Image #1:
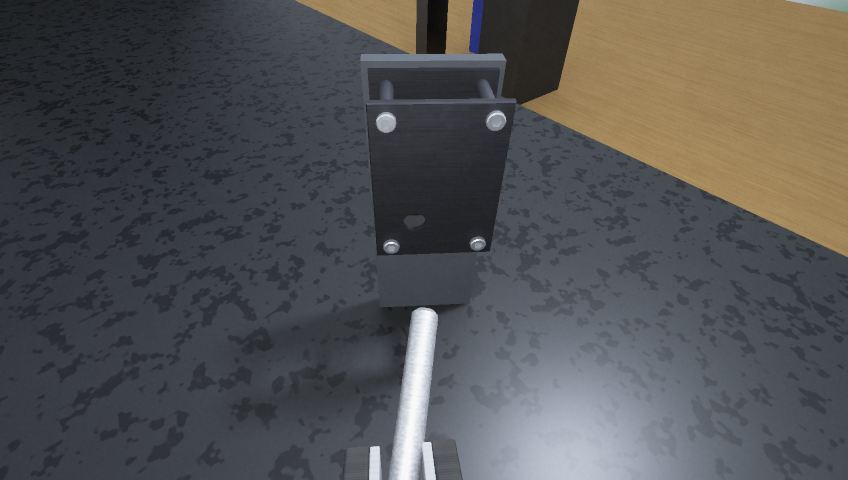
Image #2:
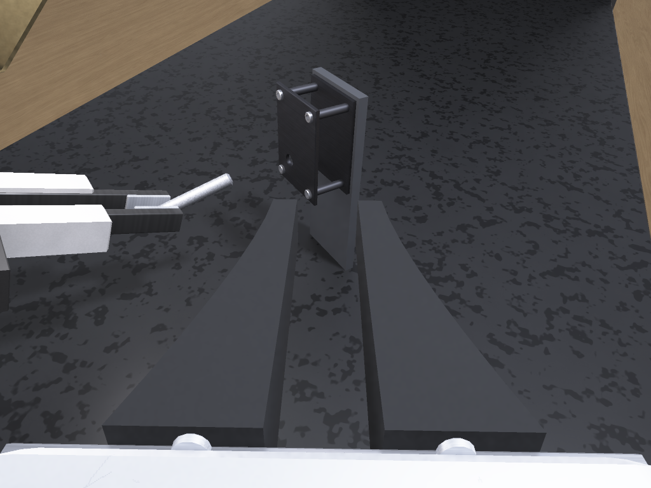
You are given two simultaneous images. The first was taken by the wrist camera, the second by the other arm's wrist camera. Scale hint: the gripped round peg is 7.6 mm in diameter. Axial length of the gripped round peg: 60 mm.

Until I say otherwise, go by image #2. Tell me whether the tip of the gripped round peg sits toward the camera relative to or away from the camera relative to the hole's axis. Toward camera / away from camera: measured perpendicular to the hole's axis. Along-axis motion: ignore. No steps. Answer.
toward
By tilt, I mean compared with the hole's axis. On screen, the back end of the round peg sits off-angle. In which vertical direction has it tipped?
Down
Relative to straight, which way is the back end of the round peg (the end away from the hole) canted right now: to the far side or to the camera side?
Far side
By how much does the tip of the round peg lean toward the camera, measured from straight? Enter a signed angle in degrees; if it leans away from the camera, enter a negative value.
20°
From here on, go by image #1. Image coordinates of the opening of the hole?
(414, 222)
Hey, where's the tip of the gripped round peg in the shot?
(425, 310)
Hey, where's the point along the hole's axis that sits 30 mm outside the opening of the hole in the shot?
(420, 287)
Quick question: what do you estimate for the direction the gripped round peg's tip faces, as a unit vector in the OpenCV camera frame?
[0.12, -0.87, 0.47]
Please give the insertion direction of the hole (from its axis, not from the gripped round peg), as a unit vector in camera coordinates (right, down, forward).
[-0.07, -0.68, 0.73]
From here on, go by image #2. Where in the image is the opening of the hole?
(289, 160)
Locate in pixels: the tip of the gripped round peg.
(231, 178)
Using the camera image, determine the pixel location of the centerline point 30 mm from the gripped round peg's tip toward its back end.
(183, 201)
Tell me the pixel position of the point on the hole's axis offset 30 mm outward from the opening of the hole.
(244, 173)
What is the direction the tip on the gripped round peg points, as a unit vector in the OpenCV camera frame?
[0.89, -0.45, 0.08]
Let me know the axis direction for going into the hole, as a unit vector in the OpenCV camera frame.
[0.84, -0.33, 0.43]
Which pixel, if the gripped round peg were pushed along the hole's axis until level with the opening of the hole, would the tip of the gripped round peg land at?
(290, 160)
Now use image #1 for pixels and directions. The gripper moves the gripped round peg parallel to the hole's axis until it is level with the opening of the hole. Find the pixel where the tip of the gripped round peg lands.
(417, 221)
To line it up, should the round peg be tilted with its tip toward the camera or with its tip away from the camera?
Tilt it 18° with its tip away from the camera.
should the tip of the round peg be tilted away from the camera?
yes
